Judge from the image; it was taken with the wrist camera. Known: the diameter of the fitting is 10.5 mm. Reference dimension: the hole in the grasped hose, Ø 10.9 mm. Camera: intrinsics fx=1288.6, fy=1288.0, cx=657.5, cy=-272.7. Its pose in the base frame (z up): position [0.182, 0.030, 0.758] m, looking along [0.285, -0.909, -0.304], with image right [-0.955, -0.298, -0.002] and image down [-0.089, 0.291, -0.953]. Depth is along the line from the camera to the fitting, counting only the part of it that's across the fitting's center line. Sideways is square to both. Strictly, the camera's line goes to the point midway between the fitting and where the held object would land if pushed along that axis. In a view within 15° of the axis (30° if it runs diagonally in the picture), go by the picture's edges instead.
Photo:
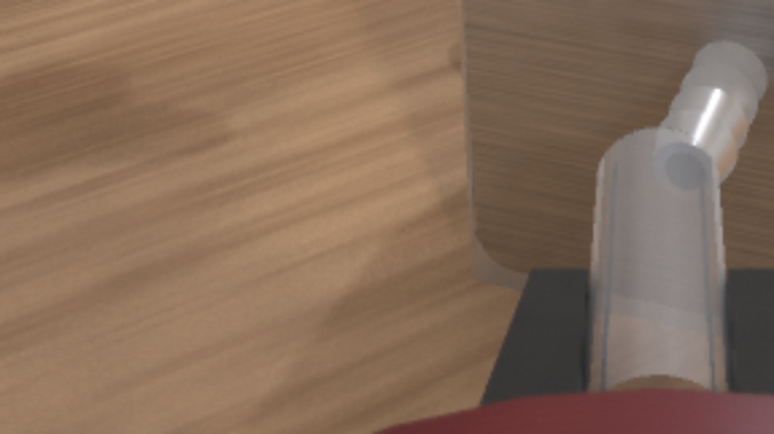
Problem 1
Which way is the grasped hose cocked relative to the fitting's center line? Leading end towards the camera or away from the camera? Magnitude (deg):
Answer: Away, 7°
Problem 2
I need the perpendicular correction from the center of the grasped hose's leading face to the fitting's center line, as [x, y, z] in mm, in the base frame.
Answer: [-2.3, 0.0, -1.2]
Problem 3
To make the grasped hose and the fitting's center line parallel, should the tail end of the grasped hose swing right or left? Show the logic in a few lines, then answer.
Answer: Leading end at [657, 178]
30 mm back along its center line: [657, 374]
If it were straight, that would be at [565, 367]
The difference has a component of 86.9 px right
At about 10.59 px/mm, that's 86.9 / 10.59 = 8.2 mm
Its tail end leans asin(8.2 / 30) = 16° that way, so its leading end points left
So: Left
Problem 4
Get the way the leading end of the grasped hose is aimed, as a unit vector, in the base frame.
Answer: [0.30, -0.95, -0.01]
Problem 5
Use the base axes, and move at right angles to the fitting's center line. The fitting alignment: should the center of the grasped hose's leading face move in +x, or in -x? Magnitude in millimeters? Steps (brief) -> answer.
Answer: Move right ≈ 2.5 mm, along [-0.93, 0.00, -0.36]
Move away from the camera ≈ 0.3 mm, along [0.36, 0.00, -0.93]
x: 2.5 × -0.93 + 0.3 × 0.36 = -2.2 mm
So: -x, 2.2 mm
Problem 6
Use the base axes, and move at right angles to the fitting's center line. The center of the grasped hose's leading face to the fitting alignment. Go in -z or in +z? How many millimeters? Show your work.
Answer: Move right ≈ 2.5 mm, along [-0.93, 0.00, -0.36]
Move away from the camera ≈ 0.3 mm, along [0.36, 0.00, -0.93]
z: 2.5 × -0.36 + 0.3 × -0.93 = -1.2 mm
So: -z, 1.2 mm
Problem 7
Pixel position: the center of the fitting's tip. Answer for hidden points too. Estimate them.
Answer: [685, 171]
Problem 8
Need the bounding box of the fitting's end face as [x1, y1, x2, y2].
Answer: [653, 142, 717, 200]
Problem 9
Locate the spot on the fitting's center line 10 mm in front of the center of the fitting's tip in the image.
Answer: [660, 224]
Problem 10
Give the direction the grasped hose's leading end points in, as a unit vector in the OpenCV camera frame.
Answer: [0.00, -0.29, 0.96]
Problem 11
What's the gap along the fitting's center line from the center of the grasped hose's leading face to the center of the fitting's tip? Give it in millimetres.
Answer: 3.8 mm
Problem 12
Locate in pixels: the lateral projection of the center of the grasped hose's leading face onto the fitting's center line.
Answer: [676, 190]
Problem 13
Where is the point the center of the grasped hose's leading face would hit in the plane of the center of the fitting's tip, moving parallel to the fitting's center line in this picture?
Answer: [667, 159]
